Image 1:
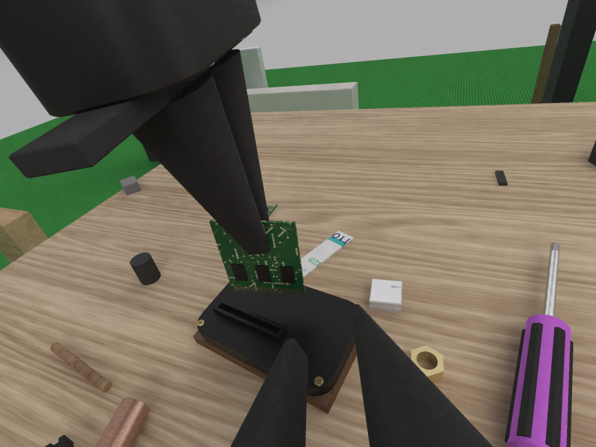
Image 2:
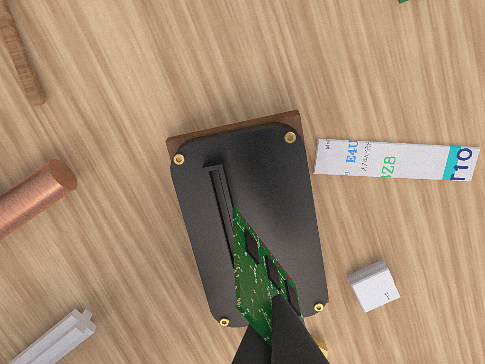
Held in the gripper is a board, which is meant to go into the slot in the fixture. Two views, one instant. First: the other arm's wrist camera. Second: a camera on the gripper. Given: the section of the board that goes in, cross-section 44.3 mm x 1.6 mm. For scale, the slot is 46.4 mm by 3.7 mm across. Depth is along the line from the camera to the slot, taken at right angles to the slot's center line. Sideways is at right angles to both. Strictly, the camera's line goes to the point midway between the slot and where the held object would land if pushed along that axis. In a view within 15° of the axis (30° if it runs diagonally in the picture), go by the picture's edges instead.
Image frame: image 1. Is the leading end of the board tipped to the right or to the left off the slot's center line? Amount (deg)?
left, 4.5°
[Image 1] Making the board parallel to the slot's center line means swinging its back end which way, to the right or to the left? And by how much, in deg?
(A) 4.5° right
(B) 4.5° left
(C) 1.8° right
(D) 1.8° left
B
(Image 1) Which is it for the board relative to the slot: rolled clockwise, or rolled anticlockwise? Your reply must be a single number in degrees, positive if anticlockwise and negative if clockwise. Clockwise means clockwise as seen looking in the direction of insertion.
22.0
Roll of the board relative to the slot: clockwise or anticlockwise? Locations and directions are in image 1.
anticlockwise
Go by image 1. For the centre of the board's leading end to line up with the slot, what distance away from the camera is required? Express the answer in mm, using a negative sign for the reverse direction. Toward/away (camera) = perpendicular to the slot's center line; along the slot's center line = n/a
-1.5
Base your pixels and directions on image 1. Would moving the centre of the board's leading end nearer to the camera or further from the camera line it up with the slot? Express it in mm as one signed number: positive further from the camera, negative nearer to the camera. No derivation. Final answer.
-1.5
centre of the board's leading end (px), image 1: (268, 291)
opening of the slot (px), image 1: (247, 316)
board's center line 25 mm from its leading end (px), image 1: (261, 261)
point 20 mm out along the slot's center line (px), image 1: (237, 295)
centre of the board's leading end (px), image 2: (265, 248)
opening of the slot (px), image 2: (225, 222)
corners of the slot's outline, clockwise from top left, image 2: (208, 172), (217, 170), (241, 267), (233, 268)
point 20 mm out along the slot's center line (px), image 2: (222, 246)
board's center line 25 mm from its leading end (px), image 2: (271, 289)
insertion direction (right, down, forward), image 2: [0.02, -0.36, 0.93]
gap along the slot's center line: 11.4 mm
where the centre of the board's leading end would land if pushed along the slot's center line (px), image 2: (264, 234)
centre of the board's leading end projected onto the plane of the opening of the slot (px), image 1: (272, 302)
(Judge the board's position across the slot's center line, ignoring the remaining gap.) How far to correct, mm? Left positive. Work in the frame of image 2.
16.4 mm
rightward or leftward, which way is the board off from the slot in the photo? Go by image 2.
rightward
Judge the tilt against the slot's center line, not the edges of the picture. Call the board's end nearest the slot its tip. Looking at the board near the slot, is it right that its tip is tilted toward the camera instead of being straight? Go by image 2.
Yes
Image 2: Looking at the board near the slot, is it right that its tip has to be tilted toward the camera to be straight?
No
